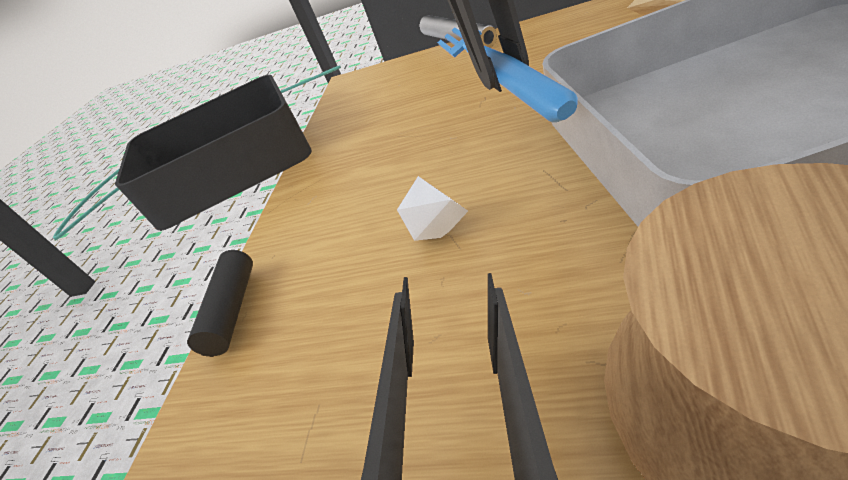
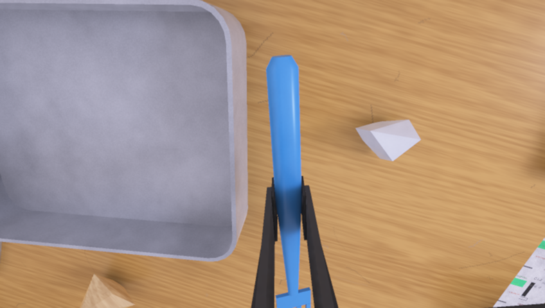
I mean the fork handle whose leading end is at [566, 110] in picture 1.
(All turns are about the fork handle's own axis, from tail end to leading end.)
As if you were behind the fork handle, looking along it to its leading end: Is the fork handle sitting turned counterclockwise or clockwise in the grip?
Clockwise
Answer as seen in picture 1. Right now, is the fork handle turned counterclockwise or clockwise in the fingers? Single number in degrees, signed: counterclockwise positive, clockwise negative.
14.2
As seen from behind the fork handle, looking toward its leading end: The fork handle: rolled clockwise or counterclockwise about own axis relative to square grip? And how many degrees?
14.2 deg clockwise
